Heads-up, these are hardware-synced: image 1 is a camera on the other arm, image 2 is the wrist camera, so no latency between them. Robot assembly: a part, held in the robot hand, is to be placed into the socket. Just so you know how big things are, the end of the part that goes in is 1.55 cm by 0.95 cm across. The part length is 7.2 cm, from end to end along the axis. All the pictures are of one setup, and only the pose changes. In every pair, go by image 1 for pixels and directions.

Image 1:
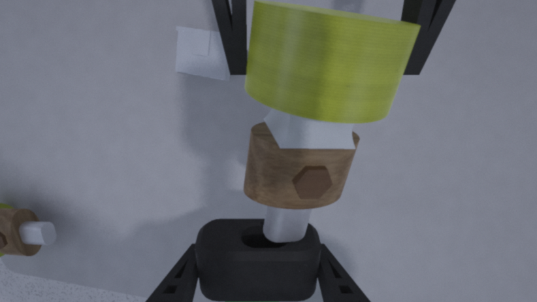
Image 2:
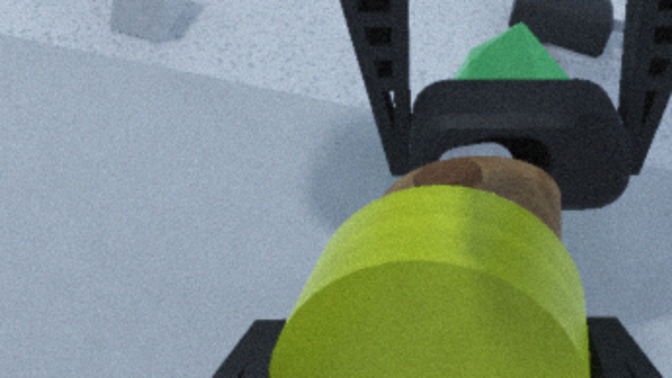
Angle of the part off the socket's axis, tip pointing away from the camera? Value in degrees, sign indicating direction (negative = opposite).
2
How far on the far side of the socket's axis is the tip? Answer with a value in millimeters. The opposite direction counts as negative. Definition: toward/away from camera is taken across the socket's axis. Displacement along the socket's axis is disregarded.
-0.1
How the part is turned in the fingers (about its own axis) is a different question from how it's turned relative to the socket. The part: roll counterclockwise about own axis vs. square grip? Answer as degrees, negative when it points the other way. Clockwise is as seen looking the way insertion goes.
13
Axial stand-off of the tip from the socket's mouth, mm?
1.5 mm

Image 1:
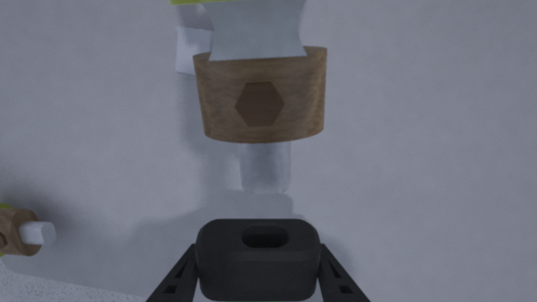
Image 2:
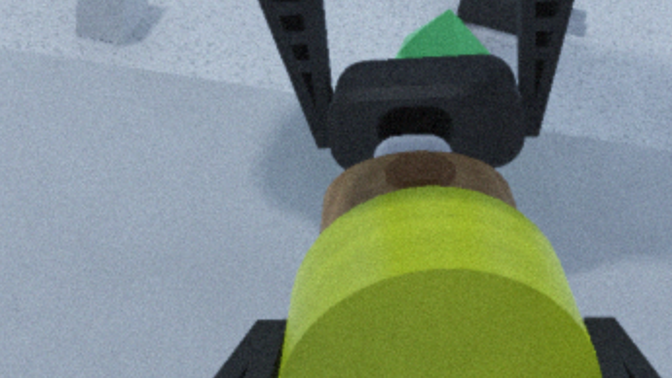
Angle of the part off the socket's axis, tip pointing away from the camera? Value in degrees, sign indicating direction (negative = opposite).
0
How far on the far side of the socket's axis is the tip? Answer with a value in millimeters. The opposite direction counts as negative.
-5.2
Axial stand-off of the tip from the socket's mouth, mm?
24.4 mm

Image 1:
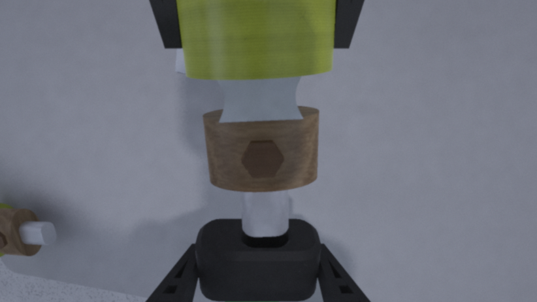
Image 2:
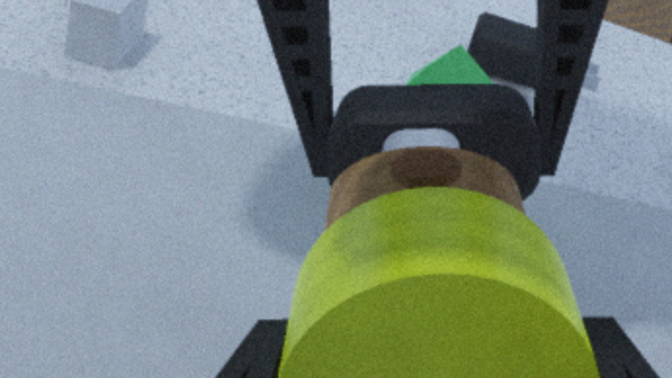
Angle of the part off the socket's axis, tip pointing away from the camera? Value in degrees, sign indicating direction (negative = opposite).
-6
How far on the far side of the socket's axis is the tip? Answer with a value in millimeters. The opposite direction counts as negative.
-5.1
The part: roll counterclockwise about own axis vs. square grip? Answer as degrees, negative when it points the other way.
0
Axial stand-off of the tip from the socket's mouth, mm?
7.3 mm

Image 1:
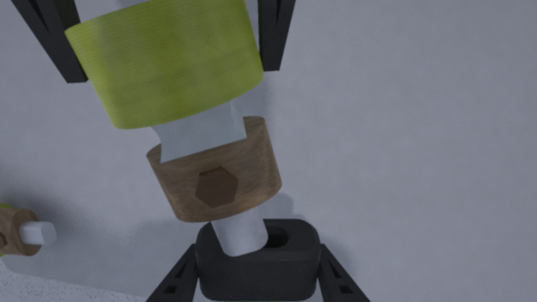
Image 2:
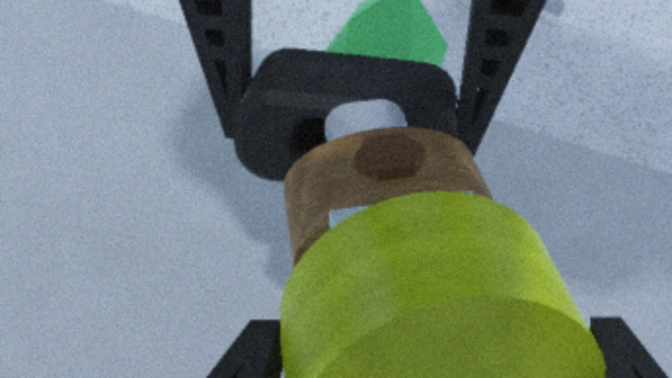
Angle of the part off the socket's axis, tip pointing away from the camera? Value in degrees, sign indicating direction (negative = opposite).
0
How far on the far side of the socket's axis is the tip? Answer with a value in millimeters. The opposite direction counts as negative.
-8.8
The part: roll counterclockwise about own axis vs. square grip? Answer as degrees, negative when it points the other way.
0
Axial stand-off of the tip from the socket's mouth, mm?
4.2 mm

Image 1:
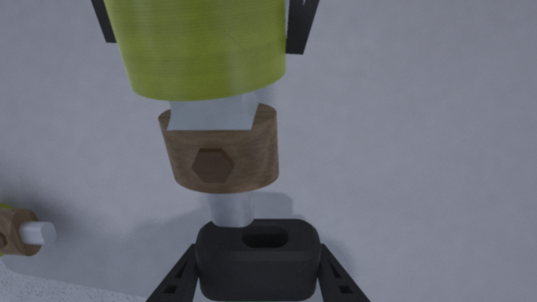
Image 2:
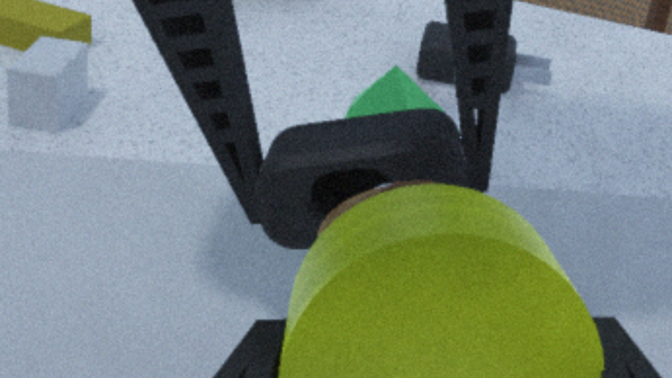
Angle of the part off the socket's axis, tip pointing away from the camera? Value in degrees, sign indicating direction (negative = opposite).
6
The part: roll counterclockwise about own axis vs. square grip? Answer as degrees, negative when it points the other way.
1
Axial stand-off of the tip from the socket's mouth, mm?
7.9 mm
